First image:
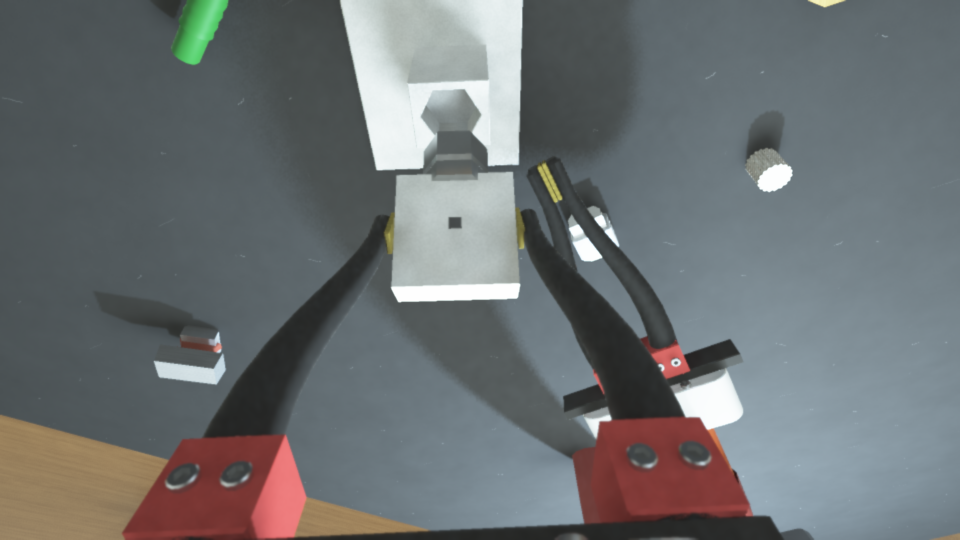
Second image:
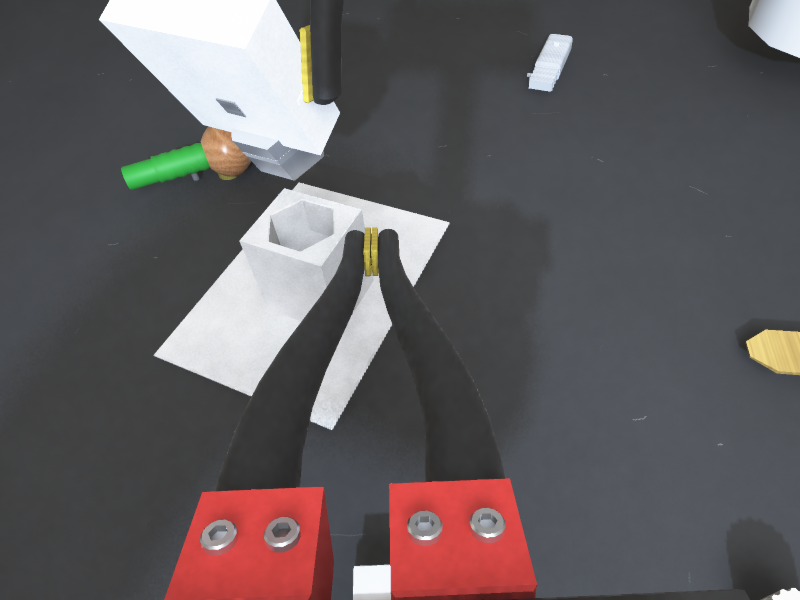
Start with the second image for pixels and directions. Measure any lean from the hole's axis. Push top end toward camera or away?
away
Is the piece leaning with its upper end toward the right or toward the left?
Its upper end is leaning toward the left.
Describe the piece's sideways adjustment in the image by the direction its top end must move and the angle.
Right, 15°
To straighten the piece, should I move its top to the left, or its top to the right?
Top to the right
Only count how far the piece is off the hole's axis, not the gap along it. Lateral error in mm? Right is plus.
4 mm
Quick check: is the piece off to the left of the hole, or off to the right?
It's off to the right.
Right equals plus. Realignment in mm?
-4 mm
